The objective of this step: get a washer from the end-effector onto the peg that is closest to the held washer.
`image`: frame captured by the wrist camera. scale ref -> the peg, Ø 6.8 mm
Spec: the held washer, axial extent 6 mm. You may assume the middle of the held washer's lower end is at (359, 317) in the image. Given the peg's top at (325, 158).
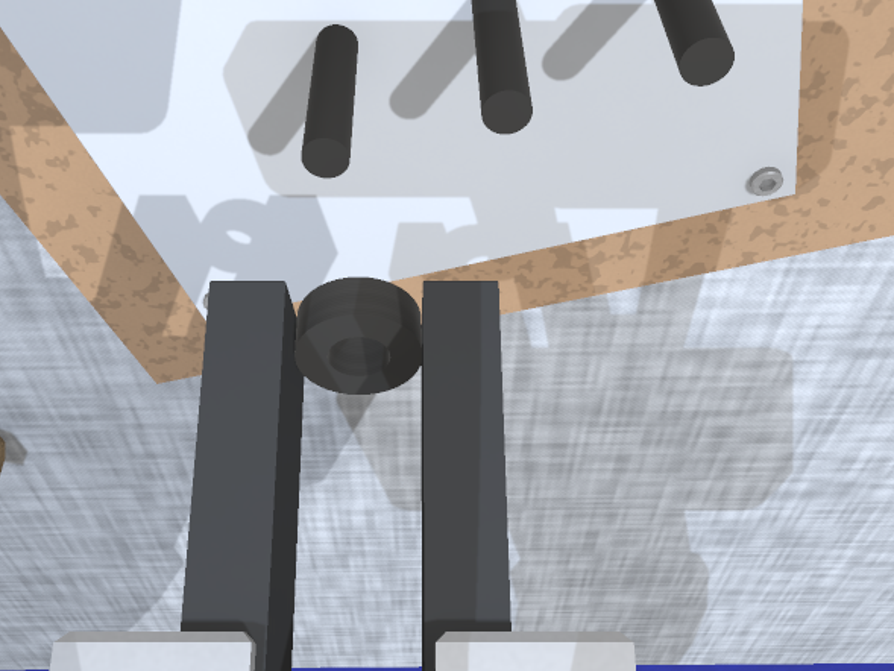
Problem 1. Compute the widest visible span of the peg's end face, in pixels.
49 px

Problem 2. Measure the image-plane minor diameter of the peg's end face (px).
40 px

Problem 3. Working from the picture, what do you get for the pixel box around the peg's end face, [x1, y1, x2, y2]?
[301, 138, 350, 178]

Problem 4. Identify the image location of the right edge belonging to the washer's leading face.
(420, 321)

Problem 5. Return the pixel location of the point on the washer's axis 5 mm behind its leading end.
(359, 349)

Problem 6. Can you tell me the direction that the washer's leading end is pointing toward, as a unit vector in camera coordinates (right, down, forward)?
[-0.03, -0.79, 0.62]

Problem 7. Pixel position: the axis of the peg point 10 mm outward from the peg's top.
(320, 205)

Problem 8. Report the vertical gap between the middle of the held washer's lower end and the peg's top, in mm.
26.7 mm

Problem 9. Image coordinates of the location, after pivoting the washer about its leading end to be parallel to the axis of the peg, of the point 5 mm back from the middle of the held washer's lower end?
(357, 348)

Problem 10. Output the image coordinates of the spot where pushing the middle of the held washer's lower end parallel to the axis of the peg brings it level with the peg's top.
(366, 180)

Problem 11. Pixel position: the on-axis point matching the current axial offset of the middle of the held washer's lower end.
(311, 296)

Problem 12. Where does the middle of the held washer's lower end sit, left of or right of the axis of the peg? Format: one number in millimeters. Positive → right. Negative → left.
5.9

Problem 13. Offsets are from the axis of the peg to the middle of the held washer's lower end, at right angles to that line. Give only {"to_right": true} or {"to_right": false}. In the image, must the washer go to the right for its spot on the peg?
{"to_right": false}

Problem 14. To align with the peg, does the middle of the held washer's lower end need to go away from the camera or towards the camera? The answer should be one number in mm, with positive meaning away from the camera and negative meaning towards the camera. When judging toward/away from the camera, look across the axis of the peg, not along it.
-3.1
